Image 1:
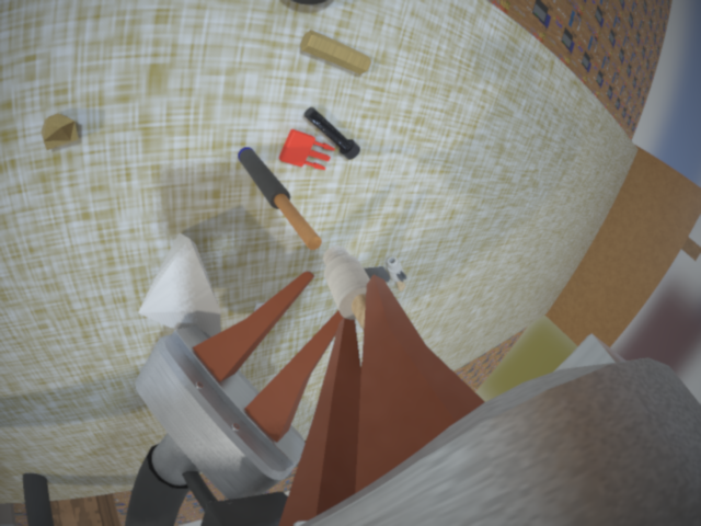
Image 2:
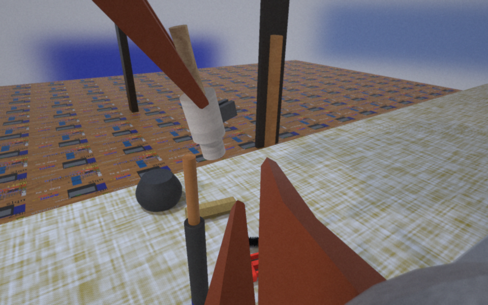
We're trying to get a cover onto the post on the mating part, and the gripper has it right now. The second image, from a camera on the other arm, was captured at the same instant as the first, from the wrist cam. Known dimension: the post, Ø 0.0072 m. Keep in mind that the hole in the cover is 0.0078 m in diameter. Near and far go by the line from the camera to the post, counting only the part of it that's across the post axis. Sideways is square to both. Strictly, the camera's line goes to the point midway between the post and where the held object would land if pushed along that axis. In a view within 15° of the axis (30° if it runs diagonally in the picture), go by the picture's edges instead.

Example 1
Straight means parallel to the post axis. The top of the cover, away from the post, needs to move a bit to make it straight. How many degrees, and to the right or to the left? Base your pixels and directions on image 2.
12° to the right
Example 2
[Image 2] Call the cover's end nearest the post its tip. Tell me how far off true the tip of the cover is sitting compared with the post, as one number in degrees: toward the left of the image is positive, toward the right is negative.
-12°
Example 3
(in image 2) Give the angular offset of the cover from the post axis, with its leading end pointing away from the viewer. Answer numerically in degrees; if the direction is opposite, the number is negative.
4
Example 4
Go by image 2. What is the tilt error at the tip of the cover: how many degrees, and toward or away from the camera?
4° away from the camera
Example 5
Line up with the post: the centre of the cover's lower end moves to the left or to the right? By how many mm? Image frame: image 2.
Left, 13.7 mm
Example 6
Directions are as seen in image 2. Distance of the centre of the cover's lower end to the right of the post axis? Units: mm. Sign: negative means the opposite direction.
13.7
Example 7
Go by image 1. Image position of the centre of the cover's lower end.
[335, 256]
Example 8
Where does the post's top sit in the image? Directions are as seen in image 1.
[314, 243]
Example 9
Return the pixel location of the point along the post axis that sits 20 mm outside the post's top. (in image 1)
[335, 270]
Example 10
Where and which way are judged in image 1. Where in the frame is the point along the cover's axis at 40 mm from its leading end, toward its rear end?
[364, 313]
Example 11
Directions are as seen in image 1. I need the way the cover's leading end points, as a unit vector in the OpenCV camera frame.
[-0.31, -0.58, 0.75]
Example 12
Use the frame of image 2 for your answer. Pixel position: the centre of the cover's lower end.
[214, 154]
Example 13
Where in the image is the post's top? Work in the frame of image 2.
[189, 157]
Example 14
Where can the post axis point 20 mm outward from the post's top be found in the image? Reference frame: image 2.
[186, 122]
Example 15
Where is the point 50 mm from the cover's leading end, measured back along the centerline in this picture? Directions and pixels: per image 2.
[187, 60]
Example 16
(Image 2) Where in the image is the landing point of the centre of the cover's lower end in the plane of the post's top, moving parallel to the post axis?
[214, 157]
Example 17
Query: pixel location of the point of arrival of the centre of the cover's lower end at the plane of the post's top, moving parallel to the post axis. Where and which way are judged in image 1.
[333, 253]
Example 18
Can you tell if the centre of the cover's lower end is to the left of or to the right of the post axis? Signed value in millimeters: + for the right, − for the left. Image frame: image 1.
3.8
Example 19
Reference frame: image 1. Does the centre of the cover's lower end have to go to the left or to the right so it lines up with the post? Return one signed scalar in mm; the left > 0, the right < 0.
3.8
